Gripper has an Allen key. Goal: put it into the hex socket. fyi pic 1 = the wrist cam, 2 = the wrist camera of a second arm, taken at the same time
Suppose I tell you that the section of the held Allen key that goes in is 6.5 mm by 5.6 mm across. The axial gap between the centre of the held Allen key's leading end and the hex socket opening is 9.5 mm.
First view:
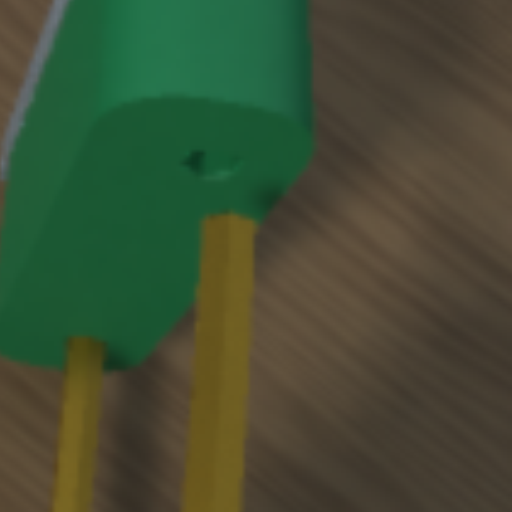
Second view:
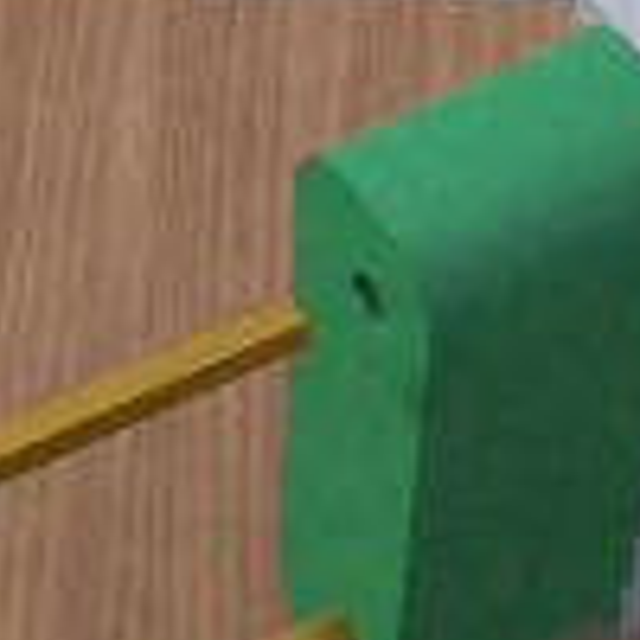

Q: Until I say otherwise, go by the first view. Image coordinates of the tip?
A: x=228, y=223

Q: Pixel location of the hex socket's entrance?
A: x=211, y=164

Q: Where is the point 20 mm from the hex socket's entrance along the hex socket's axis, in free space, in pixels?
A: x=206, y=323

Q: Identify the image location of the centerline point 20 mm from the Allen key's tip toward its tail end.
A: x=218, y=394

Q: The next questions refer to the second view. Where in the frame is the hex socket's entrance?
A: x=370, y=301

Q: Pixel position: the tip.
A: x=296, y=318

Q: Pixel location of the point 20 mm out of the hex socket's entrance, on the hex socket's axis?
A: x=202, y=381

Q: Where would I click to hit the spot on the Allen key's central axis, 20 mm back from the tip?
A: x=121, y=396

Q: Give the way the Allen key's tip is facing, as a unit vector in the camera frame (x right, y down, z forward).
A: [0.88, -0.41, 0.25]

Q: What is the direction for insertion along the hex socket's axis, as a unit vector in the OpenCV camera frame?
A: [0.86, -0.43, 0.26]

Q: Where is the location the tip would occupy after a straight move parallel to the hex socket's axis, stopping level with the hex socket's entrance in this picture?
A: x=376, y=281

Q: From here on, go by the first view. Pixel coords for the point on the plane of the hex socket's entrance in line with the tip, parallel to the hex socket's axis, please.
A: x=229, y=148

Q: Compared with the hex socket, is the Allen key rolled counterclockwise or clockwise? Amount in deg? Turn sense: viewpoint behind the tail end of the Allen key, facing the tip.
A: Hard to tell from this view: probably between 11.0 degrees clockwise and 19.0 degrees counterclockwise. A closer look or another angle would help.

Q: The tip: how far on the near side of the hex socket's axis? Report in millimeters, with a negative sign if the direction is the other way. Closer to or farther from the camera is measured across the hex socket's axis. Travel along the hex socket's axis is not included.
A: +3.8

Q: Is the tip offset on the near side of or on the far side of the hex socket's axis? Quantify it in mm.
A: 3.8 mm to the near side

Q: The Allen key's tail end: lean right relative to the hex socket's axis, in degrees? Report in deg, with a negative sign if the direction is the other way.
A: -1.4
